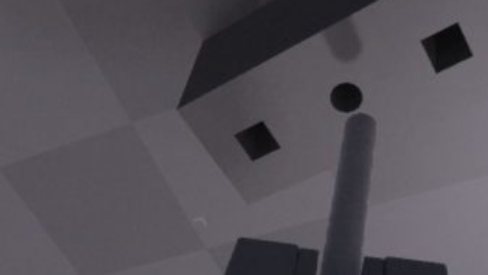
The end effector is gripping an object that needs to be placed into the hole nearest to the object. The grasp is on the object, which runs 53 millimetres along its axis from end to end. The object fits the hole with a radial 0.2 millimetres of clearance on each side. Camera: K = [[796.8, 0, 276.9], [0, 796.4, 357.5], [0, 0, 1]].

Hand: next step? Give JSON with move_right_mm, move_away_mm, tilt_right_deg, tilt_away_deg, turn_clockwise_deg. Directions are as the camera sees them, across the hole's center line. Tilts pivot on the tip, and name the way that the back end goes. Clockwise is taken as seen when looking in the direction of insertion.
{"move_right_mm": -2.6, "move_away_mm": 1.5, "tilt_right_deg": 2, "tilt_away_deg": 0, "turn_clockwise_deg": 0}
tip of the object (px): (360, 127)
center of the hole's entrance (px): (346, 97)
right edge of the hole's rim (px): (362, 99)
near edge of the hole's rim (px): (347, 82)
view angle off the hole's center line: 29 degrees
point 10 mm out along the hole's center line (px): (342, 133)
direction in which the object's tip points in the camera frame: [0.15, -0.73, 0.67]
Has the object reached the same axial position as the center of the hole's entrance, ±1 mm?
no
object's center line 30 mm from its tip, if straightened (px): (348, 263)
